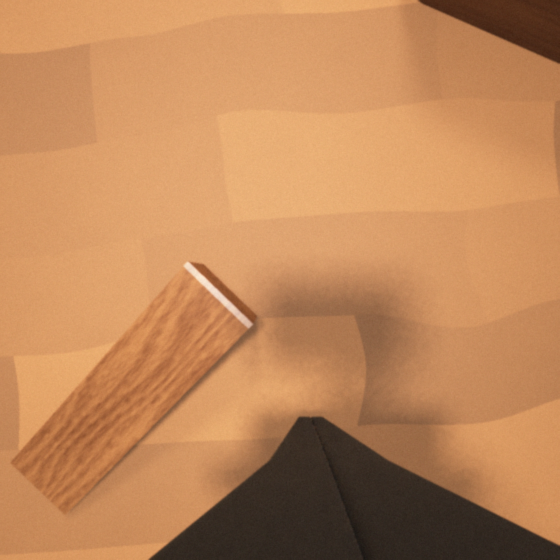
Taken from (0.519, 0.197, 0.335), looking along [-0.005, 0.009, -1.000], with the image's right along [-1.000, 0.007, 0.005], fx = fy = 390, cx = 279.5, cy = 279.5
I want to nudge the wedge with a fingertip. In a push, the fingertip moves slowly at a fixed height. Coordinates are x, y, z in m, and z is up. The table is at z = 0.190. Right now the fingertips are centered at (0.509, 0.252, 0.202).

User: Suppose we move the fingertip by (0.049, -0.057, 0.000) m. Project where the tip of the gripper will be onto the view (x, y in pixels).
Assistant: (166, 270)

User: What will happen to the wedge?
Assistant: It slides, and turns counterclockwise by about 40° (seen from above).
